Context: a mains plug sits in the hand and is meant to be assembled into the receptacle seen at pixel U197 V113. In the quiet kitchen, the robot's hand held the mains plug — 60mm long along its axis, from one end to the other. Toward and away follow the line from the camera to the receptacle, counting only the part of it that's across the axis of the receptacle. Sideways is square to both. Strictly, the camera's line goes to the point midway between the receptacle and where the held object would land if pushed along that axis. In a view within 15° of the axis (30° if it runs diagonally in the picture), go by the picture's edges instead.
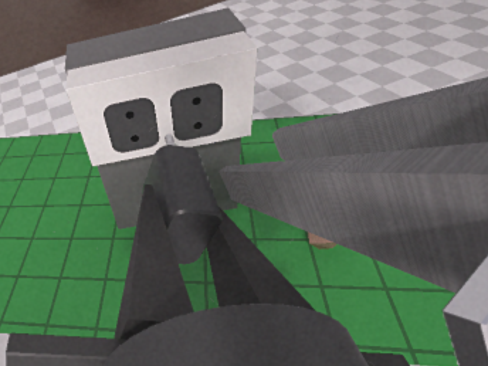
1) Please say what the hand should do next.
Twist the mains plug 23° counterclockwise, as seen from its tail end. Move the mains plug 25.0 mm right and 11.9 mm to the far side. Then slide it straight in.

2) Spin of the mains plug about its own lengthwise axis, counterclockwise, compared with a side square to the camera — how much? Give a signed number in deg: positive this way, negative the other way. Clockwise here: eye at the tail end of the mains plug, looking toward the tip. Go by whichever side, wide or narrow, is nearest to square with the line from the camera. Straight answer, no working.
-27

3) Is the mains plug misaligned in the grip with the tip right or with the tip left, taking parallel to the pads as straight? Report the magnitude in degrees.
Left, 2°

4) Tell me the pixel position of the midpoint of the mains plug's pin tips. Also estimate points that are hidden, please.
(163, 150)

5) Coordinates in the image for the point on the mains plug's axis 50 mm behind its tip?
(181, 221)

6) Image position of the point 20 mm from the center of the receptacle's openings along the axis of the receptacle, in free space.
(204, 132)

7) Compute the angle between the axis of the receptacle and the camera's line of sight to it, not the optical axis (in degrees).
37°

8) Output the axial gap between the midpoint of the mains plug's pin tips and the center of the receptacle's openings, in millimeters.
36.9 mm

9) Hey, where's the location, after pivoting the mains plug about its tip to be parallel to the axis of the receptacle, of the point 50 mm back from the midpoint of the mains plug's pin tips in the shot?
(181, 221)

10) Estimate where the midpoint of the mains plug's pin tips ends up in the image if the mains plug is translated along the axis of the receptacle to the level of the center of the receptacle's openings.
(154, 112)
